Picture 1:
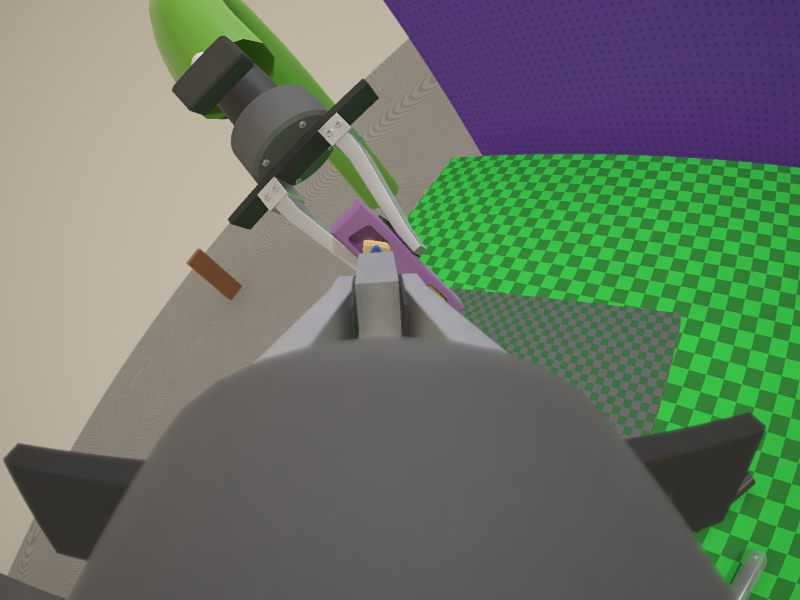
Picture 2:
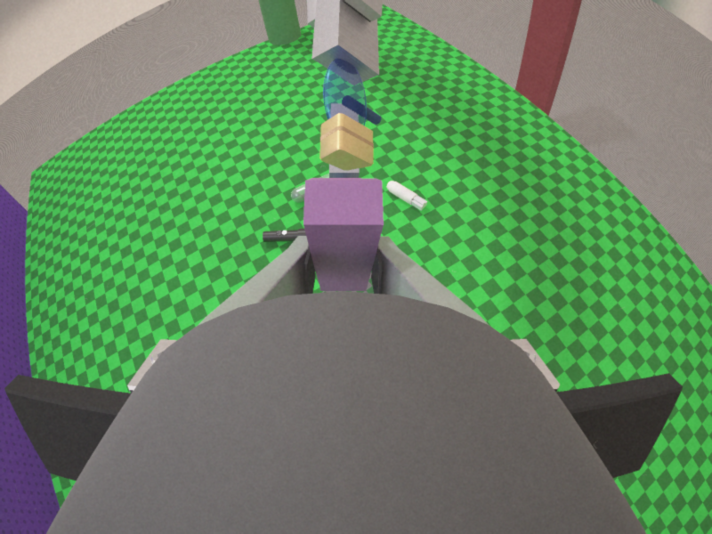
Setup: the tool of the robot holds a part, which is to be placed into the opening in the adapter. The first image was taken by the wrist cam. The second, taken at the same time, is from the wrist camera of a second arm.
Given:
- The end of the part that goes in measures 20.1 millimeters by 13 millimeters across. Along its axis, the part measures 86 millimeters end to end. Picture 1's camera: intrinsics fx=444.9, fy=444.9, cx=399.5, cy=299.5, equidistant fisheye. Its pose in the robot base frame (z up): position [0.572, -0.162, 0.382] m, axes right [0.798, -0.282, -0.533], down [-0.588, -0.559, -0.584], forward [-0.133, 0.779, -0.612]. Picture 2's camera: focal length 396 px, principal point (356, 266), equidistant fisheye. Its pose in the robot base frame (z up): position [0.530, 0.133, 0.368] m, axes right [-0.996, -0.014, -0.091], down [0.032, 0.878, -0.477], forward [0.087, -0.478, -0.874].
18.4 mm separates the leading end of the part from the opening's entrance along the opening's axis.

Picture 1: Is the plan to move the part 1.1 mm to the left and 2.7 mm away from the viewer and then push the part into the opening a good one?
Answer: Not yet. That move goes the wrong way. Tilt the part's rear end 4 degrees to the right and 6 degrees away from the viewer, pivoting on its tip. Twist it 41 degrees anticlockwise, as seen from its rear end. Move the part 1.1 mm to the left and 2.7 mm toward the viewer. Then guide it straight in.
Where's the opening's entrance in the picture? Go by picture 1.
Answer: (370, 243)
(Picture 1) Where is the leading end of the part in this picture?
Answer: (377, 257)
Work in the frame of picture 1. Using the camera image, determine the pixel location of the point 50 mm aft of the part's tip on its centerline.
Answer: (378, 287)
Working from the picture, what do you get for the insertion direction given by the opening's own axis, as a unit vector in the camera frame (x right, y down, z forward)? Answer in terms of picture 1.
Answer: [-0.15, -0.41, 0.90]
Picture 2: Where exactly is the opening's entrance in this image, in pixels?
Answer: (344, 202)
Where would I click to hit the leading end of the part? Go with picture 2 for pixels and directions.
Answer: (344, 161)
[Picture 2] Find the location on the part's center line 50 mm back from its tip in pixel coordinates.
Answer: (346, 56)
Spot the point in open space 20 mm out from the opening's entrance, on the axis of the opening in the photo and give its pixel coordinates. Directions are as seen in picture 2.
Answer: (344, 153)
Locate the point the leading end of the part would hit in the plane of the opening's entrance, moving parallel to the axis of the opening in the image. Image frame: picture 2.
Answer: (344, 206)
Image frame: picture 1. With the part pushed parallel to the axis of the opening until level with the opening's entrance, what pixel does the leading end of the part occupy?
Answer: (373, 247)
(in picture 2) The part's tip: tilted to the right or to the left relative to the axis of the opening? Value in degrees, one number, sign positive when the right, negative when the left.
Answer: 0
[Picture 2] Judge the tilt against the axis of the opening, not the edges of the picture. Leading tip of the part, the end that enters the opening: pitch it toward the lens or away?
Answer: Toward the lens
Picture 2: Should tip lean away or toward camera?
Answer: toward
